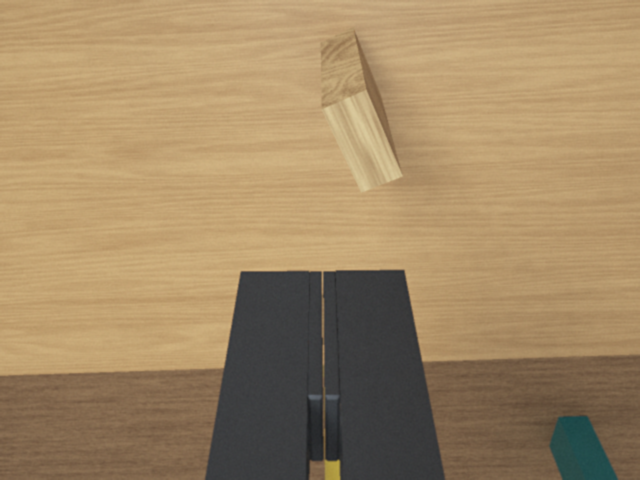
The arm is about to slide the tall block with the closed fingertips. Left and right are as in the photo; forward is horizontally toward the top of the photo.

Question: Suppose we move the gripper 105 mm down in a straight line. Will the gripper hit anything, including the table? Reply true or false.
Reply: true
